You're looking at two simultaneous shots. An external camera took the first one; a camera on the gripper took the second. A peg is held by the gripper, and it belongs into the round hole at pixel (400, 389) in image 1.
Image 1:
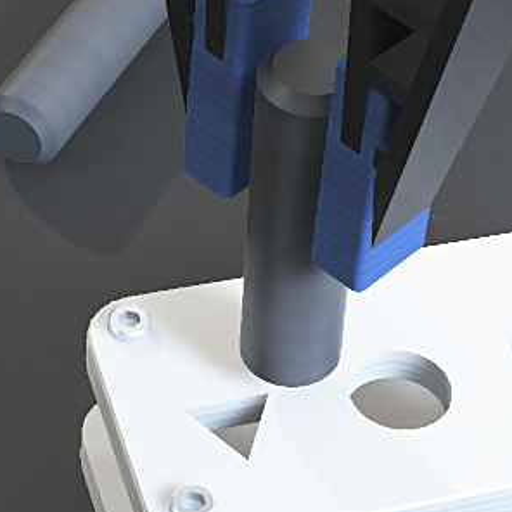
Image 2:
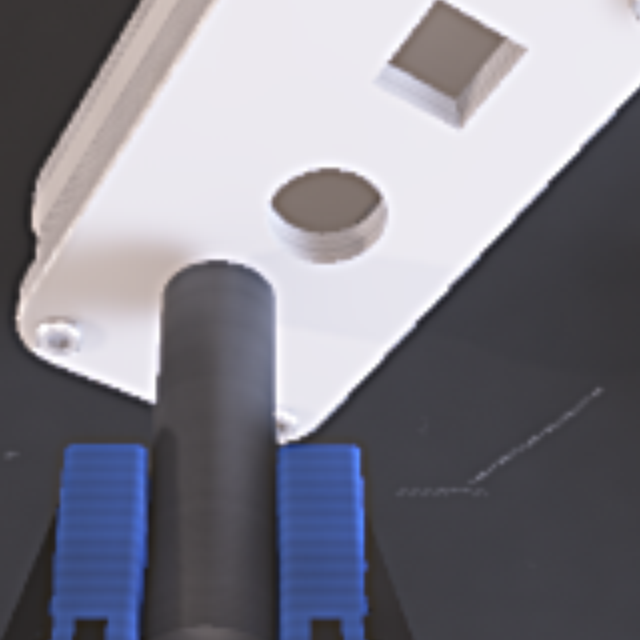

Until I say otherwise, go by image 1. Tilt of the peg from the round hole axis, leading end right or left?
right
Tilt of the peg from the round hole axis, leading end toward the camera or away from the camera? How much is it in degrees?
2° away
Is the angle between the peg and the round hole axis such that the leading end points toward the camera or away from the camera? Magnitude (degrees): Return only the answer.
2° away
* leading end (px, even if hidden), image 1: (289, 356)
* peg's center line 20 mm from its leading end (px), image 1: (299, 245)
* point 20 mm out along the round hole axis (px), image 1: (419, 277)
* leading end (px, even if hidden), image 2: (219, 291)
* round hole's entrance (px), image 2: (326, 217)
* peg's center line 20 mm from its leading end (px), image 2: (215, 431)
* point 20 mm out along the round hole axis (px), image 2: (334, 350)
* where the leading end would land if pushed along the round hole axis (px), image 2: (219, 274)
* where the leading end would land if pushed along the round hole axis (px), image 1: (287, 372)
